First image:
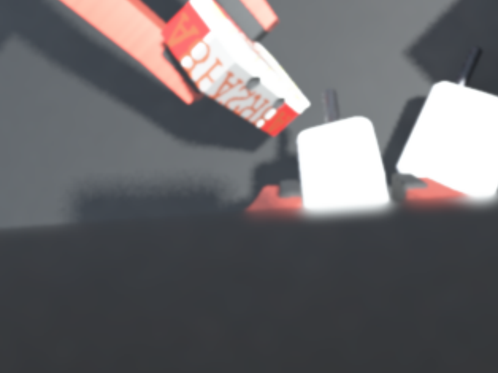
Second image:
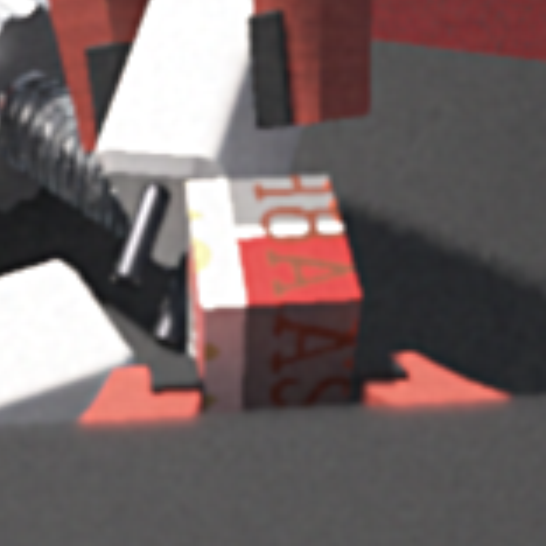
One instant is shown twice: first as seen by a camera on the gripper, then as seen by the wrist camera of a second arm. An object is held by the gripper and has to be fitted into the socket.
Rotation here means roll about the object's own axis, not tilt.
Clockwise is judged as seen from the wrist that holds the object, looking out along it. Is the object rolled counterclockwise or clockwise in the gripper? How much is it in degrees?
15.0 degrees counterclockwise

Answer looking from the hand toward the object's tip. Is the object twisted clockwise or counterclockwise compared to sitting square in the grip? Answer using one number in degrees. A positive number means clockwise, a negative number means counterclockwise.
-15.0

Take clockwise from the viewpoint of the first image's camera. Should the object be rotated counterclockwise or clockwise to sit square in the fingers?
clockwise

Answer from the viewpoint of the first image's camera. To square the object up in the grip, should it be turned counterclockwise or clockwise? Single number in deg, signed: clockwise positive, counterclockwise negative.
15.0
